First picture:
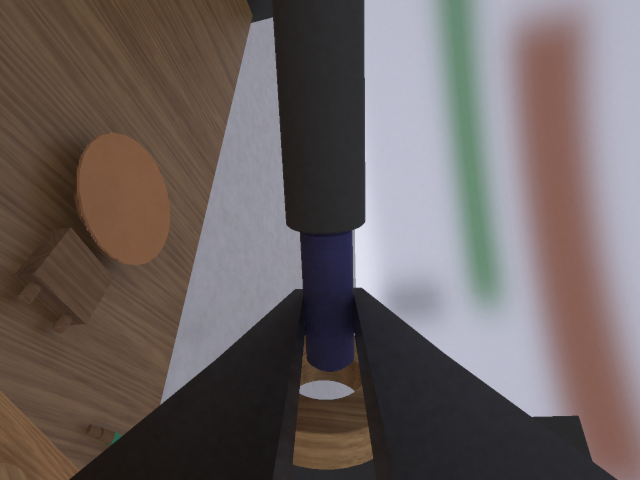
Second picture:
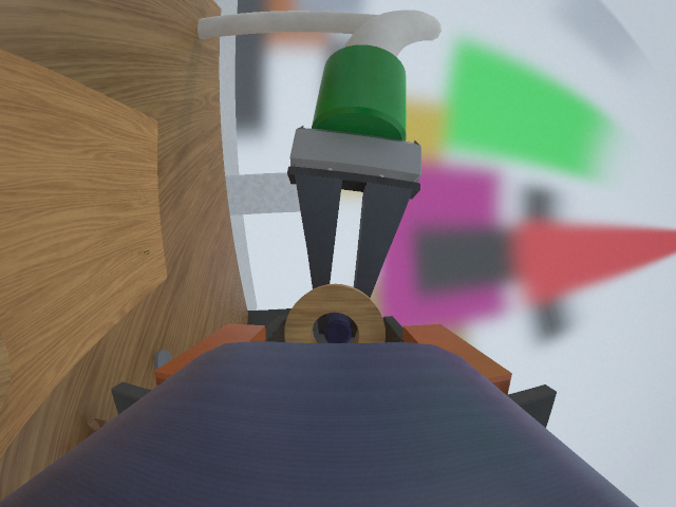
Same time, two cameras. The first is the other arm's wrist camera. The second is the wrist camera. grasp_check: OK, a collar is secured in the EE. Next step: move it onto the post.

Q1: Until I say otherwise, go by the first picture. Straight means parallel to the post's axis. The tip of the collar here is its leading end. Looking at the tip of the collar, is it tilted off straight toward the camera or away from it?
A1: Toward
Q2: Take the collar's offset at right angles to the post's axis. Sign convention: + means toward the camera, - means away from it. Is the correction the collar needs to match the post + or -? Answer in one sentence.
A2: The correction is -.
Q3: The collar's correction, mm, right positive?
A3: 2.0 mm
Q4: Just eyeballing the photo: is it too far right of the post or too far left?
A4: It's too far left.
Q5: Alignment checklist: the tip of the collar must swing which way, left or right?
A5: left
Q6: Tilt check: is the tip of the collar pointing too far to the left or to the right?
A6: right
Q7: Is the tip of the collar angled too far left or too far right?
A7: Too far right
